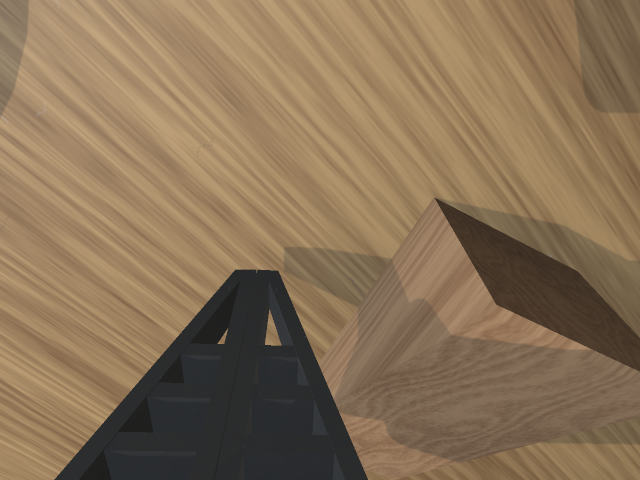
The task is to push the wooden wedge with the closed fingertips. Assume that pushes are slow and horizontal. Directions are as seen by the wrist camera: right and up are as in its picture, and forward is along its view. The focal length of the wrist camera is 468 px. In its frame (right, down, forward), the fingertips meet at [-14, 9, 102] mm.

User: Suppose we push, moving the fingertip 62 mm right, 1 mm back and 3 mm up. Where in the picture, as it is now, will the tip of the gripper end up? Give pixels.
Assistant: [545, 267]

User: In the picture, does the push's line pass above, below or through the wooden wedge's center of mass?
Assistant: Above it

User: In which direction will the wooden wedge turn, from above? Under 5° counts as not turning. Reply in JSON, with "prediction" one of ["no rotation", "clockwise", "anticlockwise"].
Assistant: {"prediction": "clockwise"}
